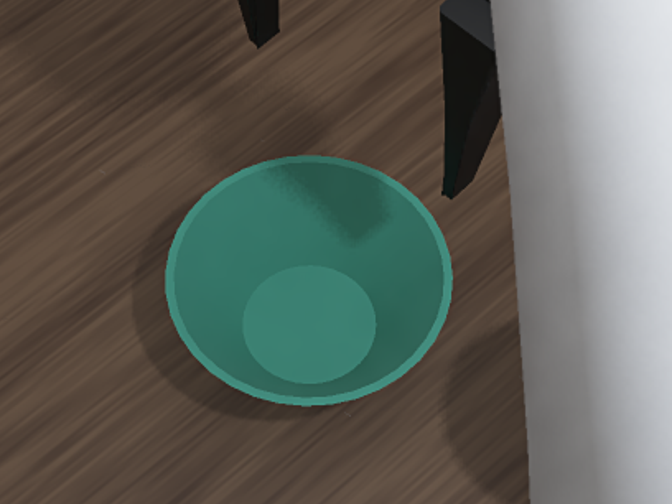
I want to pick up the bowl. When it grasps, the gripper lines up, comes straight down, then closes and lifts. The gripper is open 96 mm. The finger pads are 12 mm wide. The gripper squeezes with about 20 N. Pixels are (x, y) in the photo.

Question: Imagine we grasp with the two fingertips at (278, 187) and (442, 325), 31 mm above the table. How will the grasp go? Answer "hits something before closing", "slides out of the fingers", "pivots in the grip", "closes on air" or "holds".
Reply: hits something before closing
